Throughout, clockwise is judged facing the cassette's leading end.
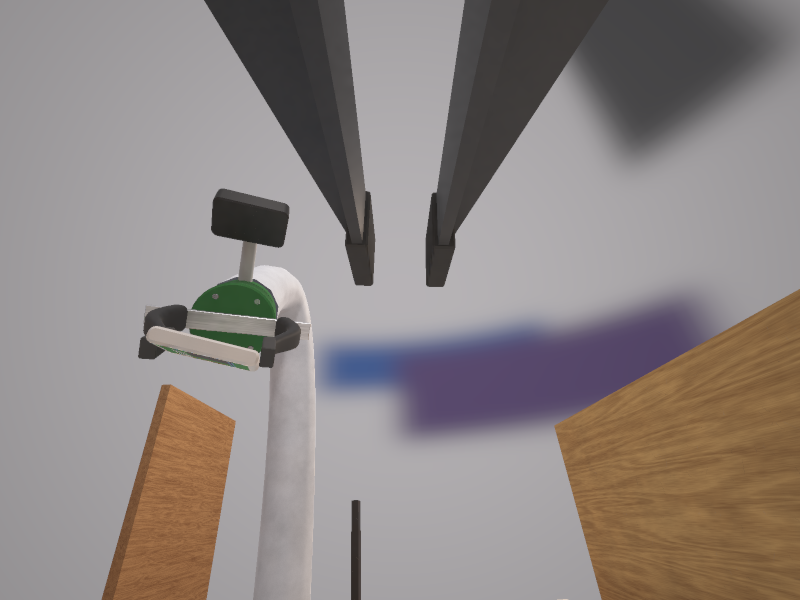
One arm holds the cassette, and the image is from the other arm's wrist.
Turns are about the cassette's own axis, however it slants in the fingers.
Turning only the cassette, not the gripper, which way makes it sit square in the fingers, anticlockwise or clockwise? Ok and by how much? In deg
9.7 degrees anticlockwise
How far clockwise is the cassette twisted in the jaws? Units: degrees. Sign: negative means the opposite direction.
9.7
